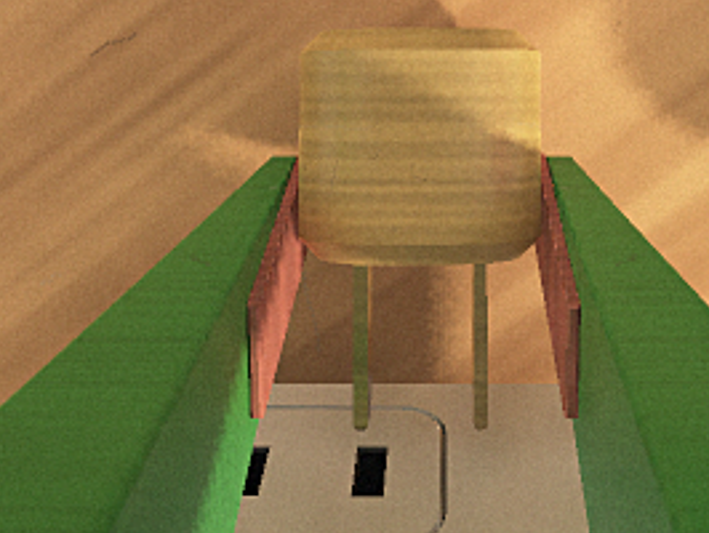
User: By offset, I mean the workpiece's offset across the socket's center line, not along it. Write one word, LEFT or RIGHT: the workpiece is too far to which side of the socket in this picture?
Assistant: RIGHT
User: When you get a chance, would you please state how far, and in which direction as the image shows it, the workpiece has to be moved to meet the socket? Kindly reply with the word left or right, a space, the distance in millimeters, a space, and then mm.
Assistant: left 11.9 mm
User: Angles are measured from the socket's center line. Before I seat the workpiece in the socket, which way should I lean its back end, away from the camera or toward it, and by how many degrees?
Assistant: Toward the camera, by 18 degrees.
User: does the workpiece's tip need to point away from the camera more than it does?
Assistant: yes
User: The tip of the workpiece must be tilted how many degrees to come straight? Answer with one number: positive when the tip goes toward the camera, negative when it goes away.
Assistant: -18°
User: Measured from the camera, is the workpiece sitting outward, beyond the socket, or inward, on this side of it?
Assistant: Outward
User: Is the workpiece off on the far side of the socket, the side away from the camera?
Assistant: Yes
